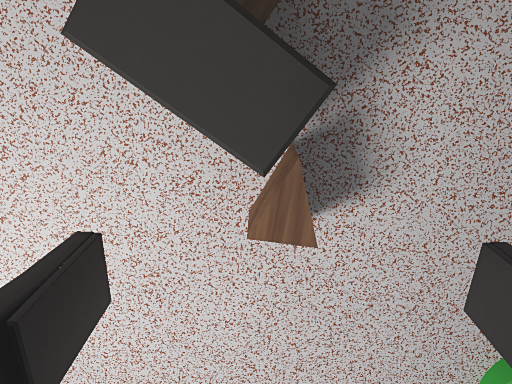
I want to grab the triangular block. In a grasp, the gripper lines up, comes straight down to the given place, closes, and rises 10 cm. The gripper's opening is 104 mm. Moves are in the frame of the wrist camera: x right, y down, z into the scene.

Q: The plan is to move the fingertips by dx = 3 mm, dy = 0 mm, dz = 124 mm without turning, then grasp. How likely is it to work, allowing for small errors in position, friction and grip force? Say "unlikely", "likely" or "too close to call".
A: likely

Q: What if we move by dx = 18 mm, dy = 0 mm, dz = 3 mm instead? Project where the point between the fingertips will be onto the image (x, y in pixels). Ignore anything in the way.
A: [349, 269]

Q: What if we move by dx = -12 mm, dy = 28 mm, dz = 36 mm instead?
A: [250, 322]
